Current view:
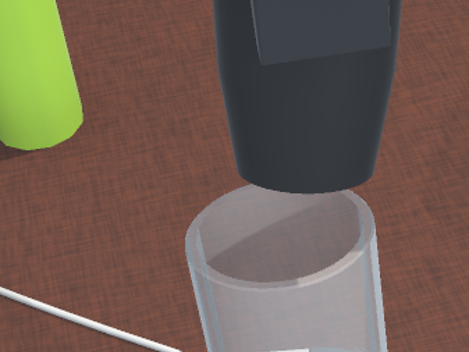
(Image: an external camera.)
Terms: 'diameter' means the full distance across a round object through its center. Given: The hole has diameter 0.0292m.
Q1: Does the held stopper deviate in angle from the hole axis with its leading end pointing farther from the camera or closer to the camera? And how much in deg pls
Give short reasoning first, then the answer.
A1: If it were straight, the held stopper would be seen about 58° from end-on
It's seen about 69° from end-on
Its rear end leans 69 - 58 = 11° farther from the camera, so its leading end points closer to the camera
Answer: 11 degrees closer

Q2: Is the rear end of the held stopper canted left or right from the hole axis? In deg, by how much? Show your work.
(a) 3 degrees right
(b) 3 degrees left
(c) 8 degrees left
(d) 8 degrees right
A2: Leading end at (305, 167)
10 mm back along its center line: (306, 109)
If it were straight, that would be at (298, 115)
The difference has a component of 8.7 px right
At about 6.15 px/mm, that's 8.7 / 6.15 = 1.4 mm
Its rear end leans asin(1.4 / 10) = 8° that way, so its leading end points left
Answer: d
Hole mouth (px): (279, 230)
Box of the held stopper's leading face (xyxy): [237, 143, 374, 193]
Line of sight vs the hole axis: 55 degrees
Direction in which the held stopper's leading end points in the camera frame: [-0.03, 0.87, 0.49]
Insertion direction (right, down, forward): [0.10, 0.75, 0.65]
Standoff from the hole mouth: 11.8 mm
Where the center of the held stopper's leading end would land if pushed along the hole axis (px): (313, 224)
